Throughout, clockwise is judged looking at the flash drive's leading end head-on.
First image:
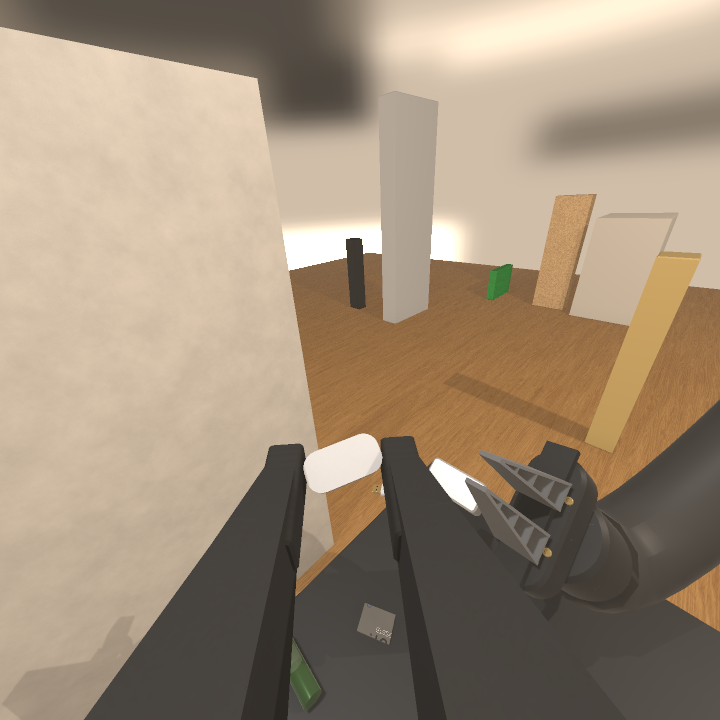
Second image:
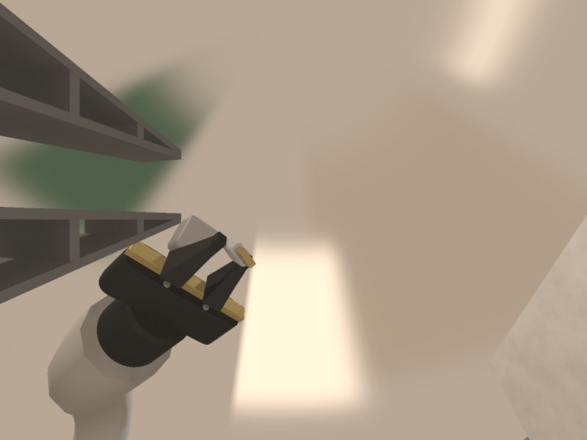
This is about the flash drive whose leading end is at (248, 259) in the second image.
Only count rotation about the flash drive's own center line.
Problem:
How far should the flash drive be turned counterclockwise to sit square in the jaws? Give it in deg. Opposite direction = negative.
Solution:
17
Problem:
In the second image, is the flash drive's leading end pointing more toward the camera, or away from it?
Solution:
toward
